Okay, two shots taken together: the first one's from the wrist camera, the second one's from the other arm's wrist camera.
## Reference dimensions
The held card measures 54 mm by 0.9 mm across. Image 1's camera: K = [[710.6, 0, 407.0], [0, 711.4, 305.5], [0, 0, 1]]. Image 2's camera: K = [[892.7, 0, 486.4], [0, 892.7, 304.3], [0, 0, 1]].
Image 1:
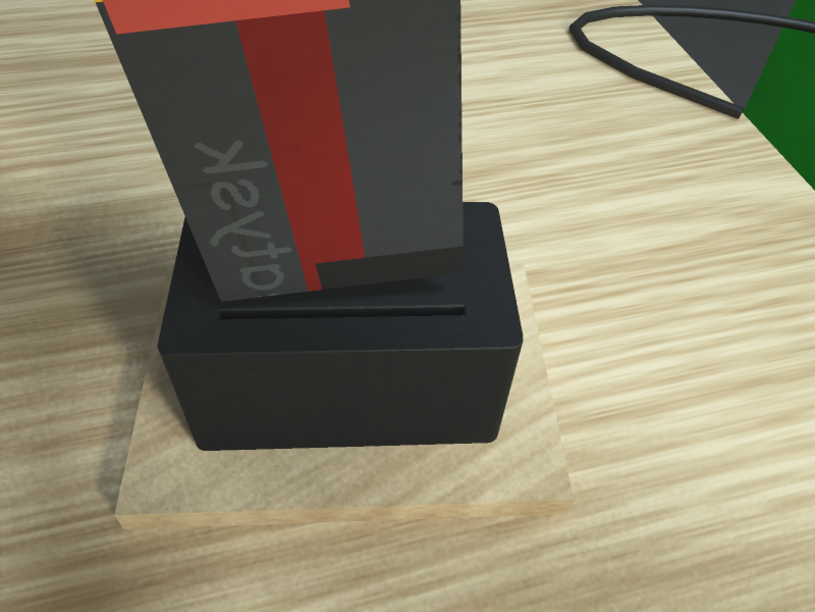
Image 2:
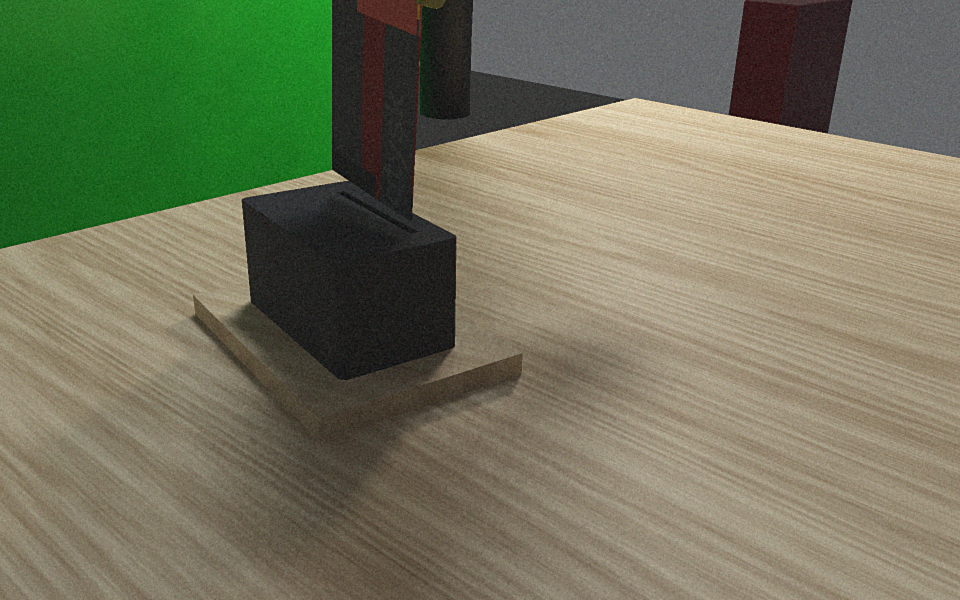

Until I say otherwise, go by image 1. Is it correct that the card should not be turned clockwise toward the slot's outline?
No
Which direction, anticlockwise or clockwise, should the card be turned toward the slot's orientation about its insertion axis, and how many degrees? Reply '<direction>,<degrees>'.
clockwise,2.6
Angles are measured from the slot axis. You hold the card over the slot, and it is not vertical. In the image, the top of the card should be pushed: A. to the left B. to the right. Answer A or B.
B
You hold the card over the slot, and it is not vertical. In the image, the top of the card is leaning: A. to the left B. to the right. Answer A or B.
A
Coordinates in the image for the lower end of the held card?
(342, 286)
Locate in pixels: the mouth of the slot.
(342, 312)
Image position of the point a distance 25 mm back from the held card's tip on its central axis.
(324, 202)
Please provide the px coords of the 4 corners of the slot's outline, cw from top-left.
(219, 309), (463, 305), (464, 314), (218, 318)
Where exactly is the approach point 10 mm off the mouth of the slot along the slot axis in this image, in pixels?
(341, 282)
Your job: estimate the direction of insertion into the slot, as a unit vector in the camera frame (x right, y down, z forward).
[-0.04, 0.64, 0.77]
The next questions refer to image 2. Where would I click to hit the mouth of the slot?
(375, 210)
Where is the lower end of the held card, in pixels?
(369, 194)
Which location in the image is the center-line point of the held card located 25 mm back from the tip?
(371, 129)
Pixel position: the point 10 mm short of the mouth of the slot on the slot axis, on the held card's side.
(374, 185)
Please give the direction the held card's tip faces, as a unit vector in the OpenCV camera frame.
[-0.08, 0.87, 0.49]
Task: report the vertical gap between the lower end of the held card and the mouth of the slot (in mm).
6.7
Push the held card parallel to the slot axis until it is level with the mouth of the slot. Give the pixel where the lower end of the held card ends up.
(370, 211)
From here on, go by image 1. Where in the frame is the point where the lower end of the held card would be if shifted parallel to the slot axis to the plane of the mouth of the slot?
(343, 305)
